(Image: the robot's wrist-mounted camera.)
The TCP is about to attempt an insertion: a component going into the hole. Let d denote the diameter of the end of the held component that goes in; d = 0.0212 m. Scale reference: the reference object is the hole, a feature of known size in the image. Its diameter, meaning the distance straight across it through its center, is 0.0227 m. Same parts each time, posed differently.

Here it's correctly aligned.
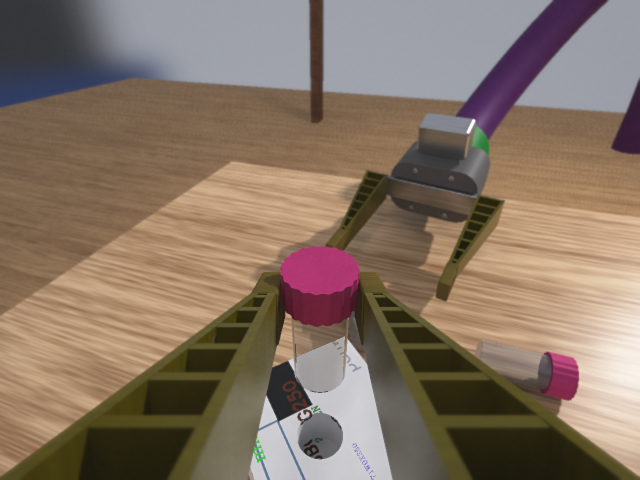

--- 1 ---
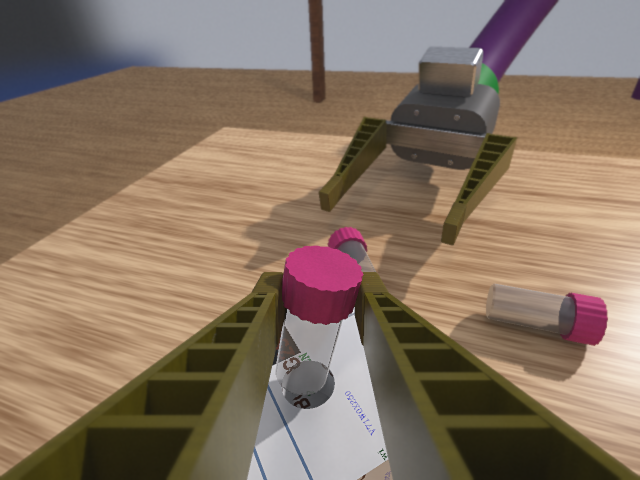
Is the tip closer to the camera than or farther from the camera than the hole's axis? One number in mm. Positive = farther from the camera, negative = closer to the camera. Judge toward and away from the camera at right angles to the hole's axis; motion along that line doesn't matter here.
-1
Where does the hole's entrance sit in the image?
(308, 383)
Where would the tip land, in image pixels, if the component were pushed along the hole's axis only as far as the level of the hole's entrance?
(302, 386)

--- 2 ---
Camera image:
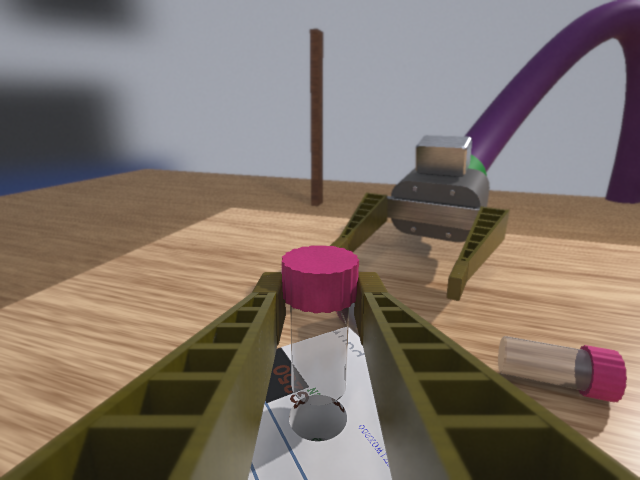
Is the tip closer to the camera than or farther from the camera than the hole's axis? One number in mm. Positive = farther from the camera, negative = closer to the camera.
4
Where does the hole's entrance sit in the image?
(318, 416)
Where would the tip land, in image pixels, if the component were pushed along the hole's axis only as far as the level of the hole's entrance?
(318, 408)

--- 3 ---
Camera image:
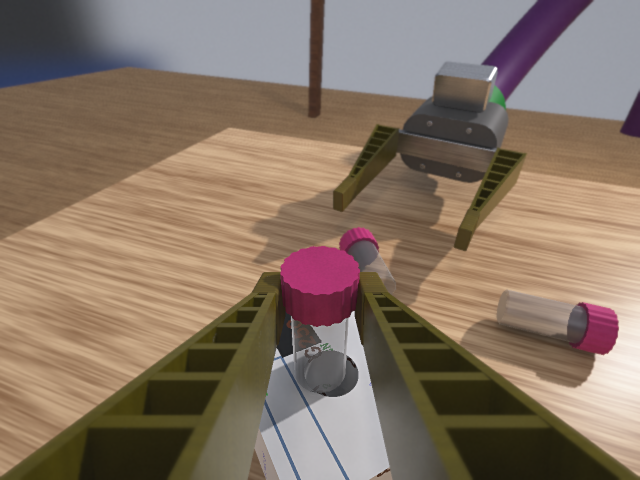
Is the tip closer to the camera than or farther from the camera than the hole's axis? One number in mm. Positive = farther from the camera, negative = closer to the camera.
0
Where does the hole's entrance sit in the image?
(331, 372)
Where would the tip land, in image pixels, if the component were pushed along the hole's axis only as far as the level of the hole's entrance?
(319, 372)

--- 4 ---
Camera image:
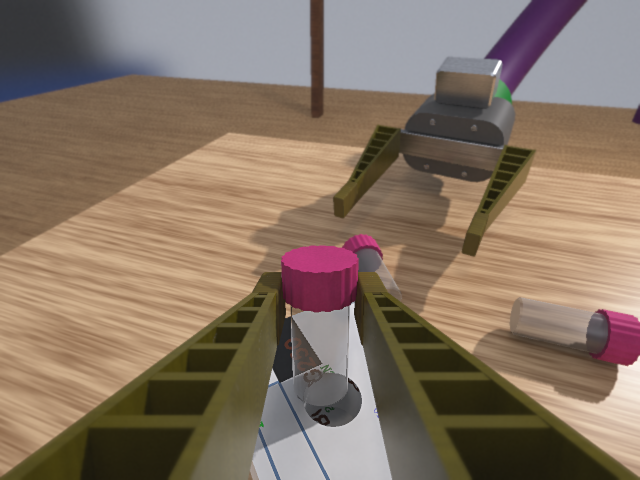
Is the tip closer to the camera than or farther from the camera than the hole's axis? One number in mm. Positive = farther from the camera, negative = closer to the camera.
3
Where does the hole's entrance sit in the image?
(332, 398)
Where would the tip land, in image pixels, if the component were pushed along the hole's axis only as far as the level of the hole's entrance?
(320, 391)
